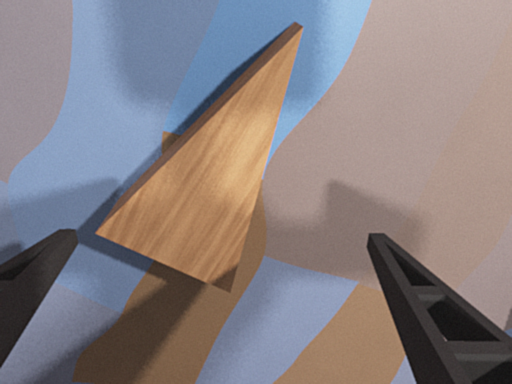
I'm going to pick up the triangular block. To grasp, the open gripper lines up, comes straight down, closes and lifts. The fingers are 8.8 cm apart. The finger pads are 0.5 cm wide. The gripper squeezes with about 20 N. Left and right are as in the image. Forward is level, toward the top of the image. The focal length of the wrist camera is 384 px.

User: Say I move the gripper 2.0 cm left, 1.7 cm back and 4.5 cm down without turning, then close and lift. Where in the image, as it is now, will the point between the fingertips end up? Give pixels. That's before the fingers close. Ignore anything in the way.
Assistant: (185, 213)

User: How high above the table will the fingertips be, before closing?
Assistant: 2.2 cm

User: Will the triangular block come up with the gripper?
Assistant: Yes.
